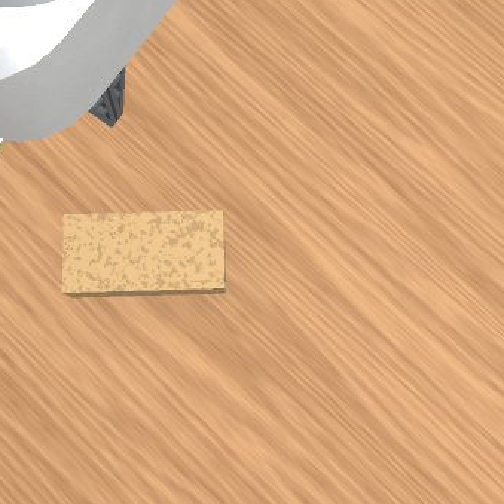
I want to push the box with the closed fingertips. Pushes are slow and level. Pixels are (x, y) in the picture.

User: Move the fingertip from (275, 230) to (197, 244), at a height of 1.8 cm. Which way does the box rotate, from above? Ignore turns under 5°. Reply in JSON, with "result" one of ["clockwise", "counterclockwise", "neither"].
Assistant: {"result": "neither"}
